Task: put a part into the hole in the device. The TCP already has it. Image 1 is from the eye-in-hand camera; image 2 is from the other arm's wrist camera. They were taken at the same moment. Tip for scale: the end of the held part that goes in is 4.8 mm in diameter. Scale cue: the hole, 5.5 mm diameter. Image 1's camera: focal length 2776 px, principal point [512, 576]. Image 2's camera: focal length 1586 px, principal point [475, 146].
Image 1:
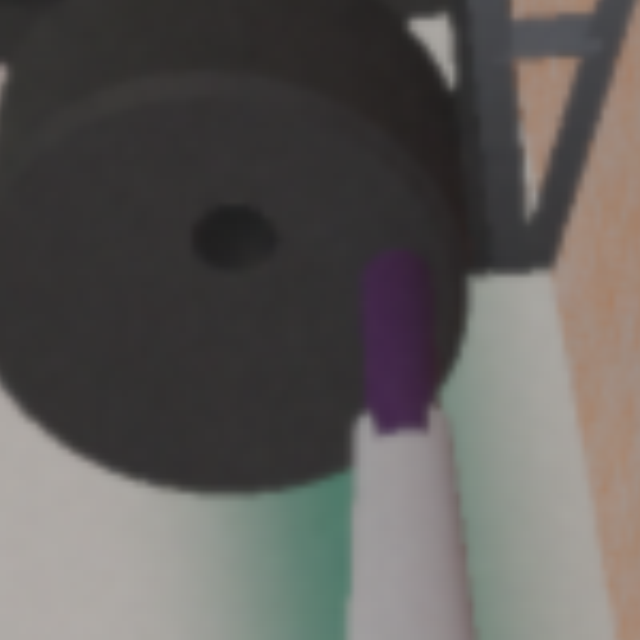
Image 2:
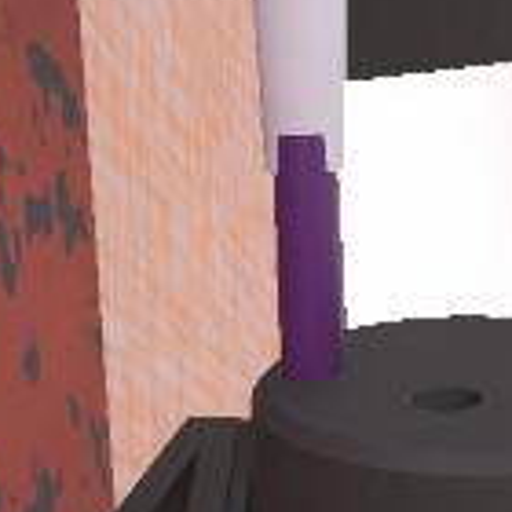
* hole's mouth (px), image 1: [235, 240]
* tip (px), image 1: [397, 277]
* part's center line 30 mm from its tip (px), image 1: [409, 575]
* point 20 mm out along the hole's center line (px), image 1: [220, 416]
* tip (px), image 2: [311, 372]
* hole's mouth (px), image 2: [445, 397]
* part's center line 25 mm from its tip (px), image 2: [300, 53]
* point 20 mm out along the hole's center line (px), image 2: [445, 139]
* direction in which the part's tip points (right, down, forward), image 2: [0.02, 0.99, 0.14]
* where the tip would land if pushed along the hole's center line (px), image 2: [311, 380]
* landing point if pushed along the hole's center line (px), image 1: [397, 271]

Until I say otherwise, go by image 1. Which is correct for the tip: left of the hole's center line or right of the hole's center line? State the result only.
right

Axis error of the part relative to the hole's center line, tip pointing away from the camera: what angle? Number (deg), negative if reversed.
-3

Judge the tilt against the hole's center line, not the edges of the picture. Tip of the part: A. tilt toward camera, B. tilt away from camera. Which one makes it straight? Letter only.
B

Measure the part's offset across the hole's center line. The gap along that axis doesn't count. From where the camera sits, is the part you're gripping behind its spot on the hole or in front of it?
Behind

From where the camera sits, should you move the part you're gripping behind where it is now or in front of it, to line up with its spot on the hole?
In front

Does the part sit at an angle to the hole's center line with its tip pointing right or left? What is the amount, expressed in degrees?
left, 2°

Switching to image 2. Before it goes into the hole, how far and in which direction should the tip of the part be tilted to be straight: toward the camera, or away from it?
3° away from the camera

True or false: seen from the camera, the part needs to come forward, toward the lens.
True

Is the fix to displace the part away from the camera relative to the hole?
No
